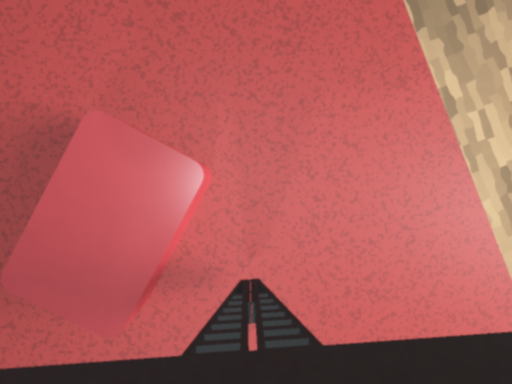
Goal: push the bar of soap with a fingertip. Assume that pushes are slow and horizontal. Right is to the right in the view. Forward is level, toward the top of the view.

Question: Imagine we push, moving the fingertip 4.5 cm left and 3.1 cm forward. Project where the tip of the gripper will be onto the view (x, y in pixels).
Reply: (155, 225)

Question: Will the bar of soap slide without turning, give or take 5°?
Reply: No.
